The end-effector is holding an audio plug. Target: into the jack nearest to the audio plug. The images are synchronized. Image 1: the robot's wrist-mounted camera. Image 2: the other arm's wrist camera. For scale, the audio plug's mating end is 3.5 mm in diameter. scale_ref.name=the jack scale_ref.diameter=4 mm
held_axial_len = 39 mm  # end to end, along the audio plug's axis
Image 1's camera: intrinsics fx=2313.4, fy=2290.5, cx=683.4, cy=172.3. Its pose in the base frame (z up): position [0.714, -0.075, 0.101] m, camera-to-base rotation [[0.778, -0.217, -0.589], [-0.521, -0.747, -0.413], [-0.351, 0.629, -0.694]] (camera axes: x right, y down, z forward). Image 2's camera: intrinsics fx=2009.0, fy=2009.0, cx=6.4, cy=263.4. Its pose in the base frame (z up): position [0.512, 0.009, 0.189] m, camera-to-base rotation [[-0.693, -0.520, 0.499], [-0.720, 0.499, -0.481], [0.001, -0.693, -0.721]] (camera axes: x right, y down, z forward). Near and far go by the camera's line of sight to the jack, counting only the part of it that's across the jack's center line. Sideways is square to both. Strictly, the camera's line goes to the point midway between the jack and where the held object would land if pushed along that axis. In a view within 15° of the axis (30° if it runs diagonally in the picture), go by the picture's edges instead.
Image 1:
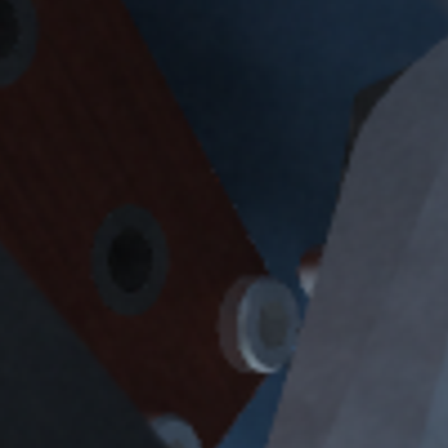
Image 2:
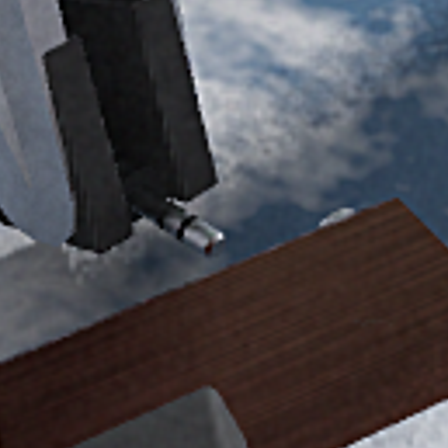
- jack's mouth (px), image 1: [130, 260]
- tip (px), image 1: [312, 276]
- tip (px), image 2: [218, 248]
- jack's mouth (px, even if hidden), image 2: [259, 313]
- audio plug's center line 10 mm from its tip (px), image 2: [159, 210]
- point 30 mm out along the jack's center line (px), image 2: [122, 156]
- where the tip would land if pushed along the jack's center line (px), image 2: [274, 312]
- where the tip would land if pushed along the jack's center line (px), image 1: [155, 276]
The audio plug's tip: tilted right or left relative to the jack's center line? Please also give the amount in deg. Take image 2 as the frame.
13 degrees right
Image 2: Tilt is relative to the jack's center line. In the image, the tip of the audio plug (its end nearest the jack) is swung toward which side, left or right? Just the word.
right
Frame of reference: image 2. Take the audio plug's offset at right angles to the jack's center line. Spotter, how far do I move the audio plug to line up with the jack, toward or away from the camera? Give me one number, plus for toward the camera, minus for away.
+2.1 mm
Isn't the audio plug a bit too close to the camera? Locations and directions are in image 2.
No
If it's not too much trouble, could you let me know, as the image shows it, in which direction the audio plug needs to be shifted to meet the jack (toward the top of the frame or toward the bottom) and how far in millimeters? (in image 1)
Toward the top of the frame, 1.0 mm
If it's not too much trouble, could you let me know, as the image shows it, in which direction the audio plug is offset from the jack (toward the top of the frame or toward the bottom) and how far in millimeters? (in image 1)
Toward the bottom of the frame, 1.0 mm
